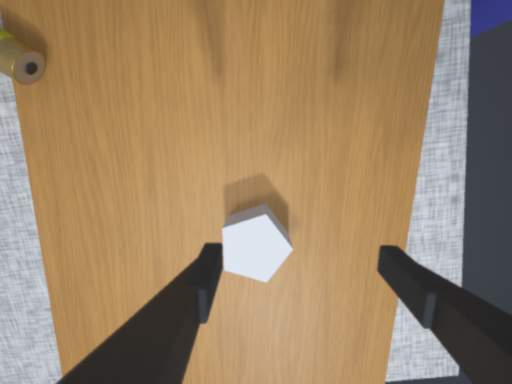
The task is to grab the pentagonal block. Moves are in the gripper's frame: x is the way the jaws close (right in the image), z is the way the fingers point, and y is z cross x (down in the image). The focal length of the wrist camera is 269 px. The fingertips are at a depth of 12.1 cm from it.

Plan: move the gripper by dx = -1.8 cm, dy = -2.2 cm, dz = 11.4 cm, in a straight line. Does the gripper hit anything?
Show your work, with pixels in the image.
Path of the gripper's tip: (299, 257) to (261, 170)
Height above the table: 10.1 cm to -1.4 cm
After 10.5 cm, a finger hits the table at (317, 169).
Answer: Yes.

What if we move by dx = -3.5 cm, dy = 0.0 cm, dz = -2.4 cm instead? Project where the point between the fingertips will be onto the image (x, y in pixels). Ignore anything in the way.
(211, 285)

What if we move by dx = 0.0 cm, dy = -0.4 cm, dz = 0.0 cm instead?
(300, 248)

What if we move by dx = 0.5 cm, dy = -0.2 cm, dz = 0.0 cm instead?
(312, 253)

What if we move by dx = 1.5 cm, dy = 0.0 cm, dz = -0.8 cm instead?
(338, 266)
